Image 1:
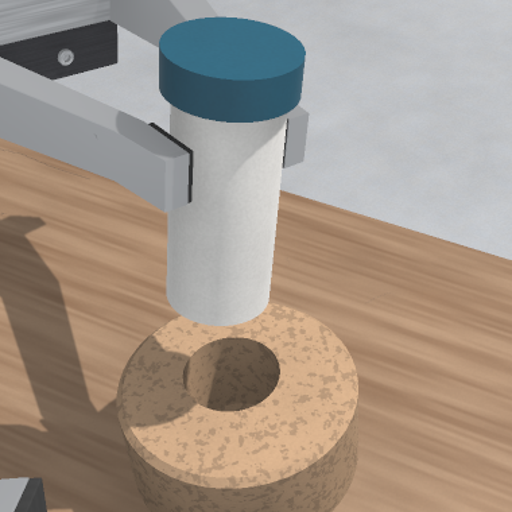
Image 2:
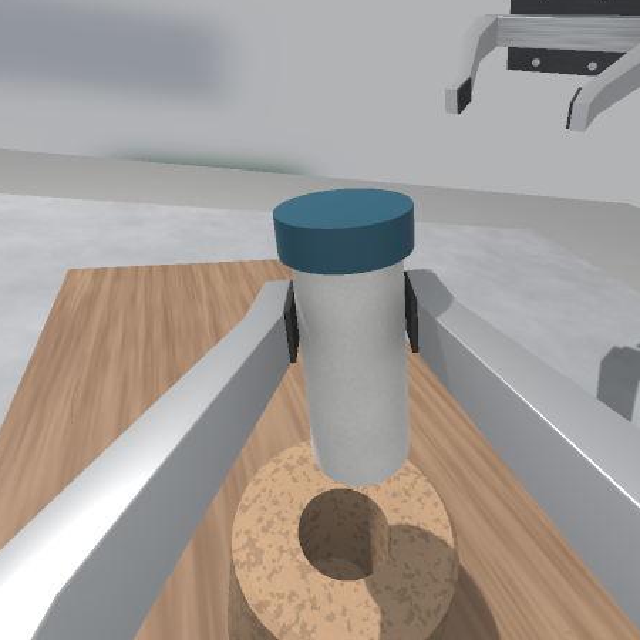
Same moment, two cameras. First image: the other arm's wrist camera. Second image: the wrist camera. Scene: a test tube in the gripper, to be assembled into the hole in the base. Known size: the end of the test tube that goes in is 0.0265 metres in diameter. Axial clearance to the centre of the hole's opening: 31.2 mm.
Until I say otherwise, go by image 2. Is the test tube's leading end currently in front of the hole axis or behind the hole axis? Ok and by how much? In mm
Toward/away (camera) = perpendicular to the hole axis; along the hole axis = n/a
0.1 mm in front
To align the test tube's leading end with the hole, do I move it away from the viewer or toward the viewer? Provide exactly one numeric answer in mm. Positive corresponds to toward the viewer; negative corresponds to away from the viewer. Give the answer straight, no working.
-0.1
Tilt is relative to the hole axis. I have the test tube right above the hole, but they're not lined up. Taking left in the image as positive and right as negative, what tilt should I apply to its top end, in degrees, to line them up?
-11°
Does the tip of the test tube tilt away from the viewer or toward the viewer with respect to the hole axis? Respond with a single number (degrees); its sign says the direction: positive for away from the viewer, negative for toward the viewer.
3
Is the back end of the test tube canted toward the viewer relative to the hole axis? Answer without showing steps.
yes
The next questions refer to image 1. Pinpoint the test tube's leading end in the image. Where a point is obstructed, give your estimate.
(217, 296)
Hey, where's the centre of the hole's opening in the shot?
(231, 373)
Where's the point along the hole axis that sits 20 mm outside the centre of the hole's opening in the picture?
(225, 324)
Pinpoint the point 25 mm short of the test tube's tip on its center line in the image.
(222, 215)
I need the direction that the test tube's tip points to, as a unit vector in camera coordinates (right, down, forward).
[-0.10, 0.78, 0.62]
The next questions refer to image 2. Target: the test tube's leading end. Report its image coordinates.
(361, 445)
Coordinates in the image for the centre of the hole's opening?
(344, 530)
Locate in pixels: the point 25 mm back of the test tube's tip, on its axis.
(355, 368)
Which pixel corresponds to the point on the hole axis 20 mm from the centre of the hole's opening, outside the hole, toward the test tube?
(353, 476)
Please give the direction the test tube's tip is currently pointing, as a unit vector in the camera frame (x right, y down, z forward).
[0.06, 0.95, 0.29]
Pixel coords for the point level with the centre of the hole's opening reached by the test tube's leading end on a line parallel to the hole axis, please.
(347, 531)
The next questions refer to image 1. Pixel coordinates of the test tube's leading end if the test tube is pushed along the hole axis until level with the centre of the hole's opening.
(228, 374)
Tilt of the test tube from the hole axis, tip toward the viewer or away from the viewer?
toward
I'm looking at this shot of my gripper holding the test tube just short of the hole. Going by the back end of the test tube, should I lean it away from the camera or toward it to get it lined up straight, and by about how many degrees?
Toward the camera, 6°
